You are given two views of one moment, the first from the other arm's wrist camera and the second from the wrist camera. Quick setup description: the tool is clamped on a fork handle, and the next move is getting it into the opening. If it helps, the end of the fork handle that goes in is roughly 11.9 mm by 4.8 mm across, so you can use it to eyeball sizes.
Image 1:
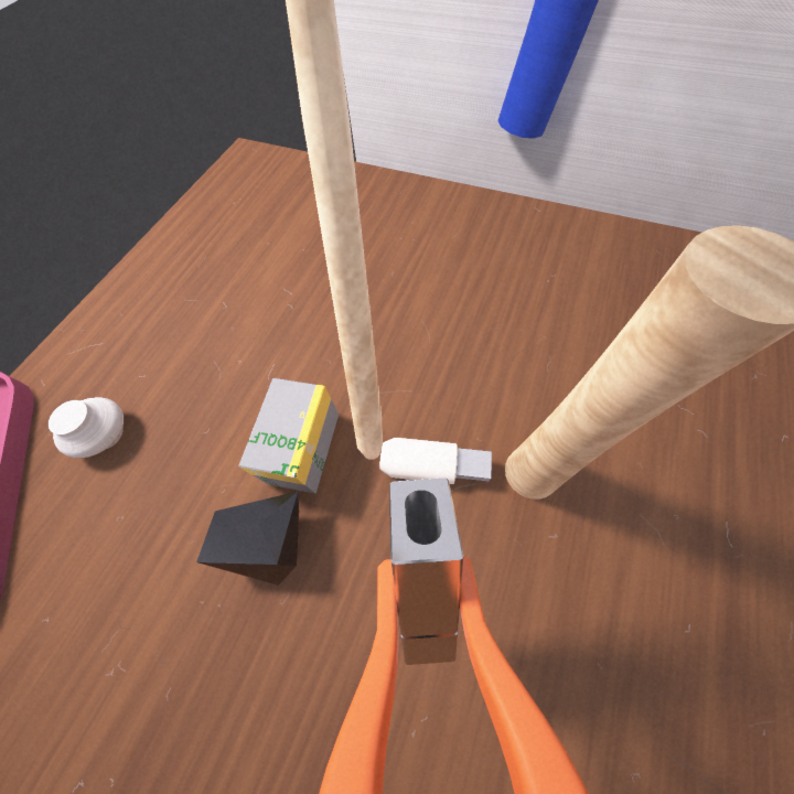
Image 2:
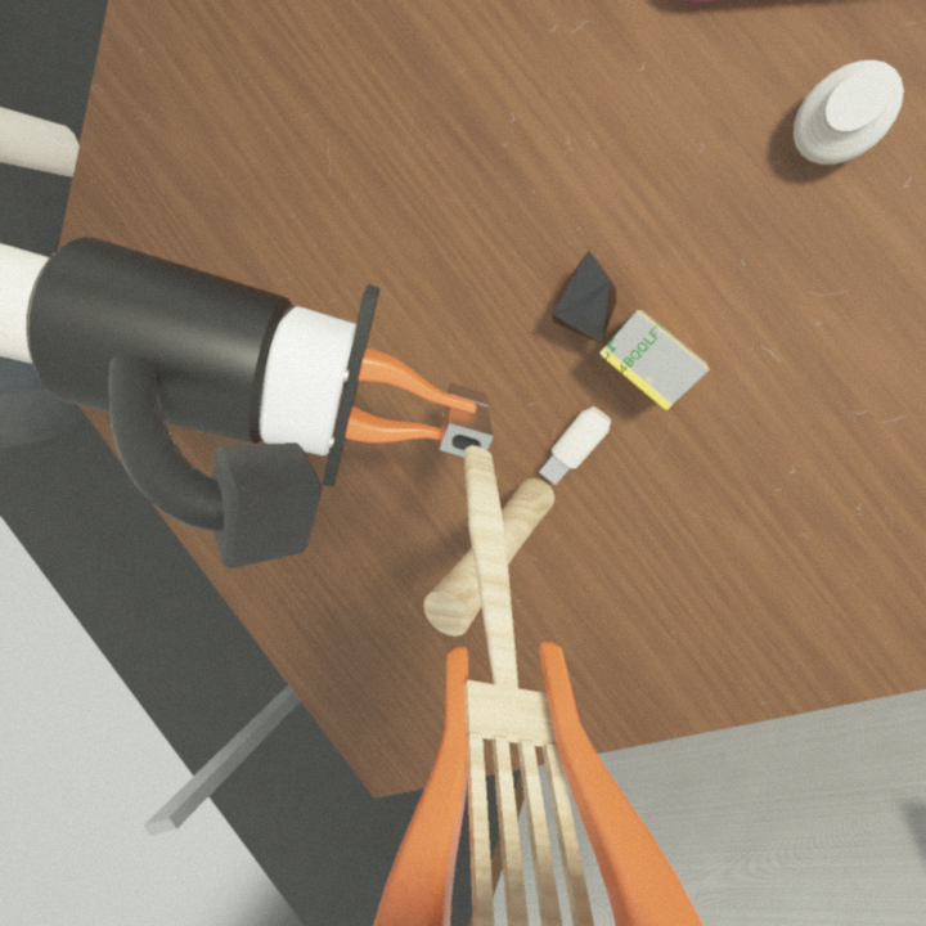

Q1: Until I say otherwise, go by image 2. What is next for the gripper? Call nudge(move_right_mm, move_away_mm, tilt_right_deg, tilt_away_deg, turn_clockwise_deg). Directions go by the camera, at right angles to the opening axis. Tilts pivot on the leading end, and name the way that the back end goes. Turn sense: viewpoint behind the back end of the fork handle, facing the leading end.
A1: nudge(-4.8, 8.4, -1, -1, 1)
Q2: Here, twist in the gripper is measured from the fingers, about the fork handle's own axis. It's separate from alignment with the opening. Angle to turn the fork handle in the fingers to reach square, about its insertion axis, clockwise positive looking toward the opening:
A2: -23°
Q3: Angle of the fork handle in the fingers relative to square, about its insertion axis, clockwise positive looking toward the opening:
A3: +23°
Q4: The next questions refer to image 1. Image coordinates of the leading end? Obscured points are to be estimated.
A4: (372, 446)
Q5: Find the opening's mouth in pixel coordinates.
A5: (422, 515)
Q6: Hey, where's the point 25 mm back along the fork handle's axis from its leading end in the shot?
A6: (356, 332)
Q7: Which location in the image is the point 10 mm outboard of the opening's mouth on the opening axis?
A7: (421, 486)
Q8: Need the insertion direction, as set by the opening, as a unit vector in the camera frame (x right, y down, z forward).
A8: [0.06, 0.81, 0.58]
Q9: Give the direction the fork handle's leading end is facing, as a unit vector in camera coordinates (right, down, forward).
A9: [0.06, 0.82, 0.57]
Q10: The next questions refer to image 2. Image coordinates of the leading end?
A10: (477, 449)
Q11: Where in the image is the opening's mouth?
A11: (466, 443)
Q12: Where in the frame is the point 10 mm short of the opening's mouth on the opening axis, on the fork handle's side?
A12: (466, 453)
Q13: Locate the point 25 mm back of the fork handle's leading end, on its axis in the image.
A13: (481, 482)
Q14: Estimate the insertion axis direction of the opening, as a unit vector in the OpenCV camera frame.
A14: [-0.01, -0.51, 0.86]
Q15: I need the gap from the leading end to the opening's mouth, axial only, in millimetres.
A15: 22
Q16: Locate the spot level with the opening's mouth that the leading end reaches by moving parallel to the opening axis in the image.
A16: (475, 427)
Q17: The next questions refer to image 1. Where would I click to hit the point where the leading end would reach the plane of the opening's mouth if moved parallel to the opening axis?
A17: (381, 514)
